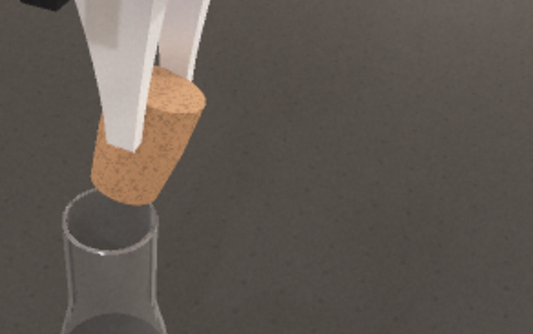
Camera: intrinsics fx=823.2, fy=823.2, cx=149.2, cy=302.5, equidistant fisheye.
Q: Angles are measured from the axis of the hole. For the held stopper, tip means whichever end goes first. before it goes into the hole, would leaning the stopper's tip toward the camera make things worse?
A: yes

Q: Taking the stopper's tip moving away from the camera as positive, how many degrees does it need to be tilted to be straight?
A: 8.5°

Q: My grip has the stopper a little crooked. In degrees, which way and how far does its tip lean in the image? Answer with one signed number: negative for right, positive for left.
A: 17.3°

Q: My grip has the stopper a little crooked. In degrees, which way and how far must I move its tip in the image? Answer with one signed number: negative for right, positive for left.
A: -17.3°

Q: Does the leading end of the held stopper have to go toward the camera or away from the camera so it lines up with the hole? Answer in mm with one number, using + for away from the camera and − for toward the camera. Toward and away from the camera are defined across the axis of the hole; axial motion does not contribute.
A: -8

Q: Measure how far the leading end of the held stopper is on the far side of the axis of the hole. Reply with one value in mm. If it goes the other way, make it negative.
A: +8

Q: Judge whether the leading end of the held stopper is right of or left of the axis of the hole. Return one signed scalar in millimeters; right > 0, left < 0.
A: +5
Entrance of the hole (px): (109, 218)
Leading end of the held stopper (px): (124, 183)
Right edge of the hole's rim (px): (153, 217)
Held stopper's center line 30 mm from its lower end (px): (155, 98)
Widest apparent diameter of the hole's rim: 87 px
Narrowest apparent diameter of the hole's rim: 62 px
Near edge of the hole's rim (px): (110, 250)
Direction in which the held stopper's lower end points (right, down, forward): [-0.30, 0.71, 0.63]
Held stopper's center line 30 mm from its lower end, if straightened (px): (123, 103)
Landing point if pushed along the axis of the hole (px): (124, 200)
